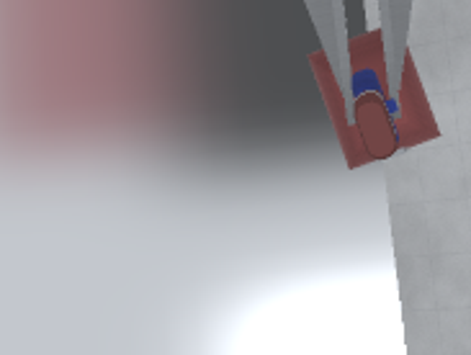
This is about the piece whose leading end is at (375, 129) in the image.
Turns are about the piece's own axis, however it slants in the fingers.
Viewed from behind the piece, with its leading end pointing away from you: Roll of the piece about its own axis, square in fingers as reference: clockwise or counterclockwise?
Clockwise
